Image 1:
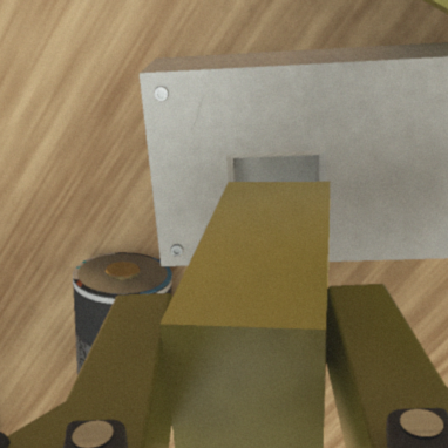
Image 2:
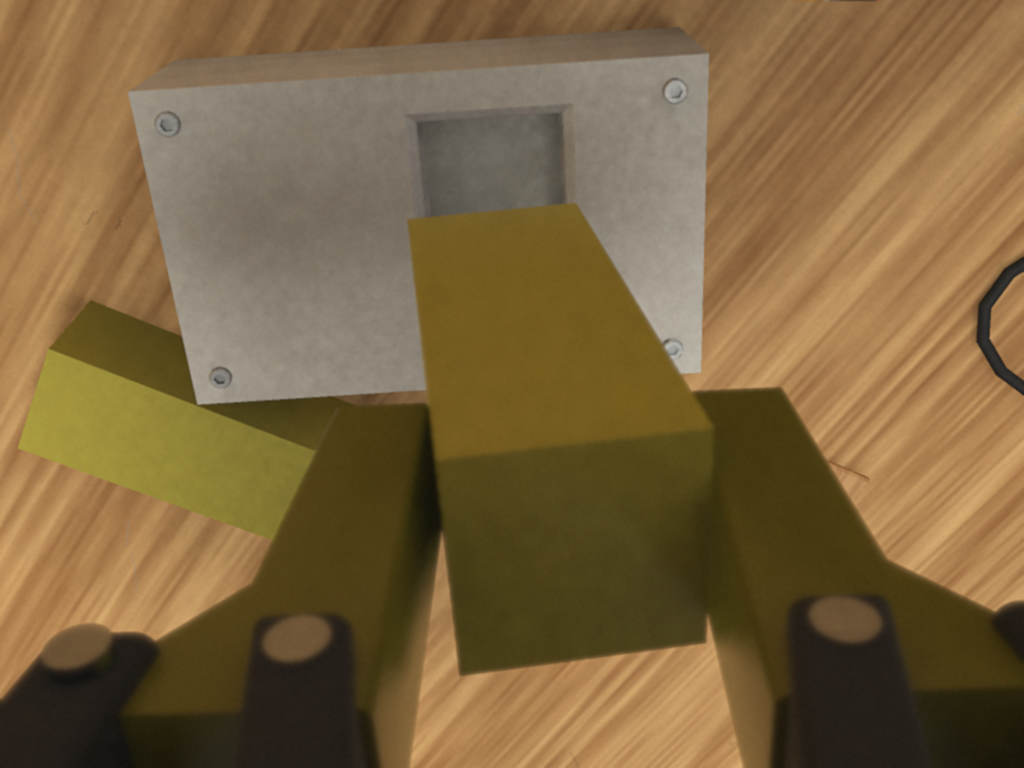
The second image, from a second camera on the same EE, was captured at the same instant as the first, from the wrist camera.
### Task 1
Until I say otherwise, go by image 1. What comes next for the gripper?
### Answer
Swing the gripped piece's rear end 6° right, pivoting on its tip. Move the gripped piece 4.5 mm farther from the camera. Then guide it straight in.
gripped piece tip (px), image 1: (279, 229)
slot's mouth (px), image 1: (276, 199)
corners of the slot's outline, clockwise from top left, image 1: (232, 160), (319, 156), (318, 236), (237, 239)
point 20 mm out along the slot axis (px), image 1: (278, 225)
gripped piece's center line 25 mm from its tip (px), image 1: (269, 275)
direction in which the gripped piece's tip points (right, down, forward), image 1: [0.16, -0.46, 0.88]
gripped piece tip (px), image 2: (497, 289)
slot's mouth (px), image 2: (494, 191)
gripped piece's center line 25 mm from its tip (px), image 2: (520, 364)
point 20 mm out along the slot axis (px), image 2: (495, 229)
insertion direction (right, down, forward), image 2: [-0.02, -0.45, 0.89]
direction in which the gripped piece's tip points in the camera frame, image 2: [-0.13, -0.45, 0.89]
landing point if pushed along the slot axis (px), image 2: (495, 217)
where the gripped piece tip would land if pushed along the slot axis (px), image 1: (276, 184)
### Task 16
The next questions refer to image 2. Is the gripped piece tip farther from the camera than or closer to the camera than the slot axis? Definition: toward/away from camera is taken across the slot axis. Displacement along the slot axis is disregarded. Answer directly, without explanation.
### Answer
farther
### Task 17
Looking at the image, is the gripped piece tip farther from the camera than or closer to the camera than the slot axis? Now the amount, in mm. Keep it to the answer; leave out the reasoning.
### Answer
4.5 mm farther
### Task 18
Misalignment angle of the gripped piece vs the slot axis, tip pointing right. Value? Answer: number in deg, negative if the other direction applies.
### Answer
-6
